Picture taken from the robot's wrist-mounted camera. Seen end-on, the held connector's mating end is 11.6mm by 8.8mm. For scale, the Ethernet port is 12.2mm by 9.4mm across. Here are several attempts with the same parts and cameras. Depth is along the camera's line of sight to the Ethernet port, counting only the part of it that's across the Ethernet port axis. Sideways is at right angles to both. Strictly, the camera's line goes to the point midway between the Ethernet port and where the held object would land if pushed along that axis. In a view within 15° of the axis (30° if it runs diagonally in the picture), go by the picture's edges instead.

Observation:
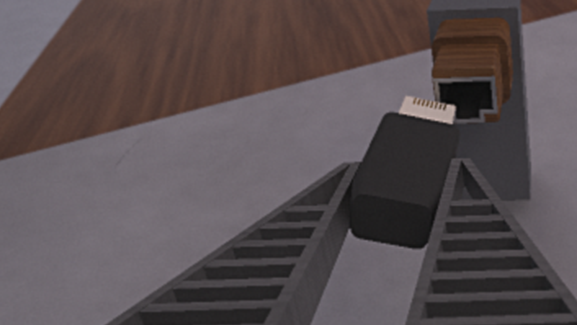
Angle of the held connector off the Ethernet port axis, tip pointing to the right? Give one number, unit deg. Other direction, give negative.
0.6
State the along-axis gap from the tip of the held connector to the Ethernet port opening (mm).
1.2

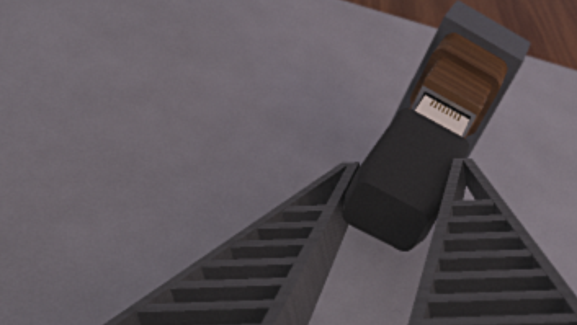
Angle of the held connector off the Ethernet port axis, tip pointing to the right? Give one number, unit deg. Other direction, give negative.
0.1
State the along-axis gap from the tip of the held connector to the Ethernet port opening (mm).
1.1

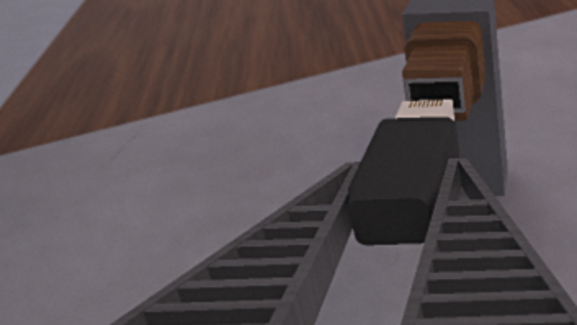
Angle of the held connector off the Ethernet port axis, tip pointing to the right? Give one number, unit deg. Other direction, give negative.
0.0
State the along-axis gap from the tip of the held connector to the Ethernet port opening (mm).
10.7

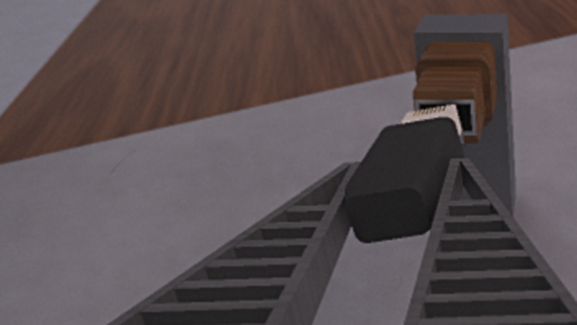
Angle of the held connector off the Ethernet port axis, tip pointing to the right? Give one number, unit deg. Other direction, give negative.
2.0
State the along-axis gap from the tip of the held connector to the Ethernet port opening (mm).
2.4
